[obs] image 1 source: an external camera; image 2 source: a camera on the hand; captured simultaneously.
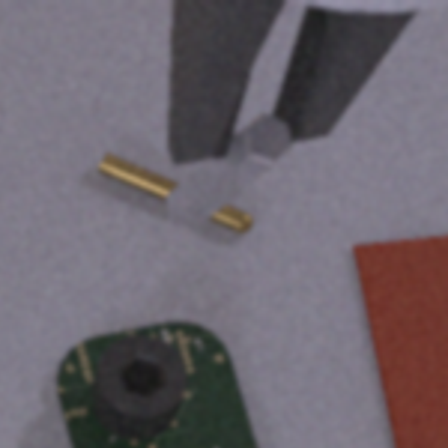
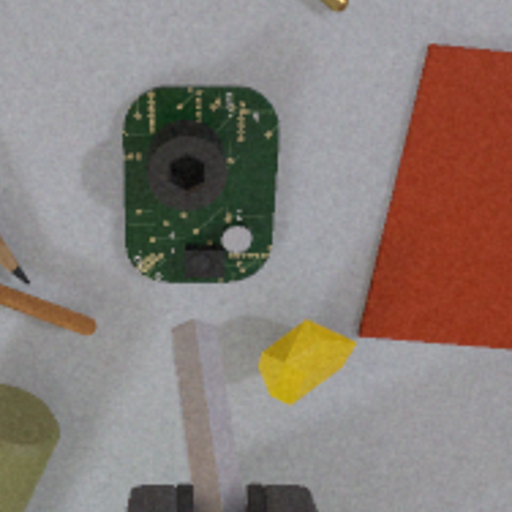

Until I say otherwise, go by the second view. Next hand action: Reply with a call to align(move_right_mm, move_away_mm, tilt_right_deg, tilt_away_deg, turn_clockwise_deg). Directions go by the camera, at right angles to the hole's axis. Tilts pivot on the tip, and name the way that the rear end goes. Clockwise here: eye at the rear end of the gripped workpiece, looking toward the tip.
align(0.5, -0.8, -4, -18, 0)
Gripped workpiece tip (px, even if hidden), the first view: x=187, y=206
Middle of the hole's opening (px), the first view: x=142, y=375
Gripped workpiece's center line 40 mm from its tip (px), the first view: x=261, y=144
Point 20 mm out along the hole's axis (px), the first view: x=154, y=330
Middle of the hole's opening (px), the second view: x=187, y=174
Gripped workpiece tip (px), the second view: x=193, y=332
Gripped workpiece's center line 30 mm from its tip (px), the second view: x=214, y=479
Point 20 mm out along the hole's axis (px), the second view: x=189, y=210
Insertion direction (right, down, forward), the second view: [0.00, -0.54, 0.84]
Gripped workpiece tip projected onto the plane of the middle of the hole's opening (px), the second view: x=185, y=177
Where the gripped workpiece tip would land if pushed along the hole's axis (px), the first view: x=141, y=379
